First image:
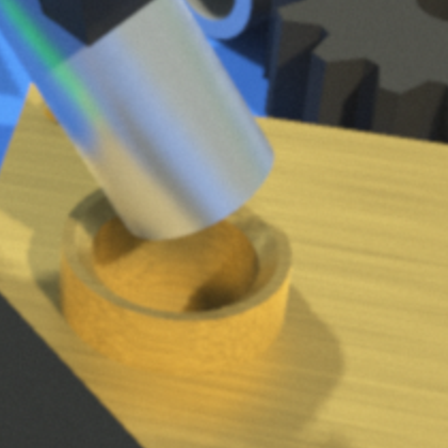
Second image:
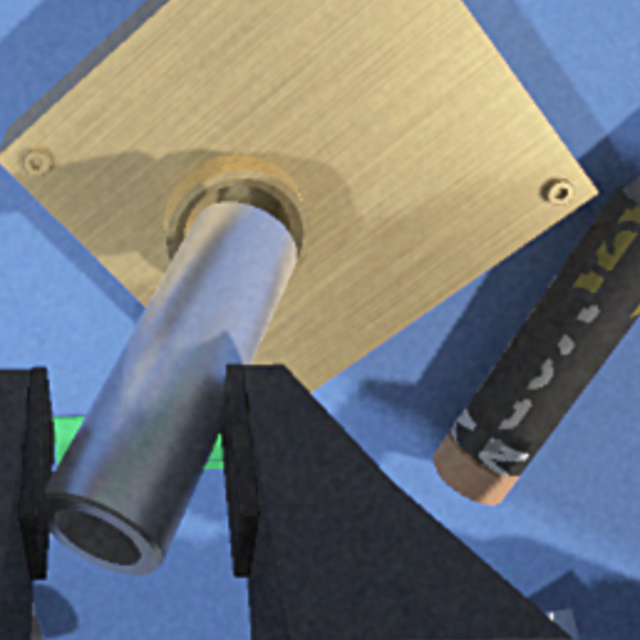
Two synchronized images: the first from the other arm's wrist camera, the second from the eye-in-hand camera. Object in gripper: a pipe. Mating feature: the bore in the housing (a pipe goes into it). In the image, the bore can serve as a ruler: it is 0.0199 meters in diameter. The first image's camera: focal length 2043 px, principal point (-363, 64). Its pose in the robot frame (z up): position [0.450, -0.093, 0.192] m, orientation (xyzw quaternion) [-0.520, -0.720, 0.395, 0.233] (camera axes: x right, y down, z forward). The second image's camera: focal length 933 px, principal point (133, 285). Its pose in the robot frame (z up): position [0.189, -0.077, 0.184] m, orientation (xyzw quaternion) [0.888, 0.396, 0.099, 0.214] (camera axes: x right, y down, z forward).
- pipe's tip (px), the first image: (197, 185)
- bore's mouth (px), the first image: (175, 245)
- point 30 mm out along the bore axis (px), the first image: (196, 41)
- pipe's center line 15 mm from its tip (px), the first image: (136, 87)
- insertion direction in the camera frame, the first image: [0.07, 0.81, 0.58]
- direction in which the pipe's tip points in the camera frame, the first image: [0.56, 0.77, 0.30]
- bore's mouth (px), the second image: (238, 239)
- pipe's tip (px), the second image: (243, 244)
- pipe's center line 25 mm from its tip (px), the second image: (191, 348)
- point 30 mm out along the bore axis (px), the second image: (259, 318)
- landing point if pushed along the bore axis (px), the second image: (239, 226)
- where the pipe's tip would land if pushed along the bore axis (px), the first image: (192, 236)
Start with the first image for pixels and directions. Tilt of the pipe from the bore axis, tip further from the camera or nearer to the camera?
nearer
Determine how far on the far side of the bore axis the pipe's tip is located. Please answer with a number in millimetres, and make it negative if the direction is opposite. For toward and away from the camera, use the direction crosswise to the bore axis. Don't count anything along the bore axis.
+1.9
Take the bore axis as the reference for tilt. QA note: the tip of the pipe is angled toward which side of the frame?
Right
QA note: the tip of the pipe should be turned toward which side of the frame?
Left
